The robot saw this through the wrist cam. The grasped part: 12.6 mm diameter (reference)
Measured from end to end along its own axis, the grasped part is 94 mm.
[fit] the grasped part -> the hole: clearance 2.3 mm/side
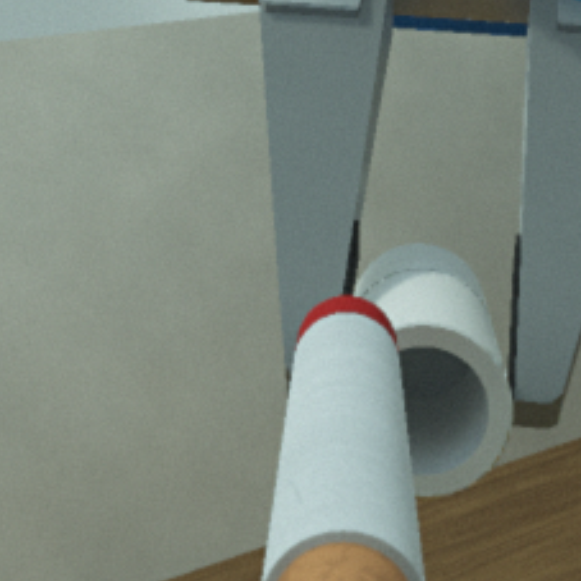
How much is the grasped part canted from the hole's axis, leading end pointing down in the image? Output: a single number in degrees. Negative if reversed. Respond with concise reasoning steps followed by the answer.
Leading end at (346, 342)
50 mm back along its center line: (344, 500)
If it were straight, that would be at (322, 475)
The difference has a component of 25.3 px down in the image
At about 11.05 px/mm, that's 25.3 / 11.05 = 2.3 mm
Its tail end leans asin(2.3 / 50) = 3° that way, so its leading end points up in the image
Answer: -3
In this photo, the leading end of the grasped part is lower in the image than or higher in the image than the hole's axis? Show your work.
Leading end at (346, 342), hole at (423, 410)
Gap along the axis ≈ 7.3 mm
Pushed straight in, it lands at (349, 329)
Its miss has a component of 80.7 px up in the image
Scale that way ≈ 7.52 px/mm
Offset = 80.7 / 7.52 = 10.7 mm
Answer: higher
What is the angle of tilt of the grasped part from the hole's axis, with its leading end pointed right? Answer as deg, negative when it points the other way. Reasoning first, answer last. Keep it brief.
Leading end at (346, 342)
50 mm back along its center line: (344, 500)
If it were straight, that would be at (322, 475)
The difference has a component of 22.1 px right
At about 11.17 px/mm, that's 22.1 / 11.17 = 2.0 mm
Its tail end leans asin(2.0 / 50) = 2° that way, so its leading end points left
Answer: -2
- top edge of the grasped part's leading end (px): (346, 301)
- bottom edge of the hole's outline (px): (423, 475)
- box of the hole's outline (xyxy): [359, 346, 488, 474]
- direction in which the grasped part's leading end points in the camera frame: [0.02, -0.08, 1.00]
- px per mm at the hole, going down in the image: 7.5
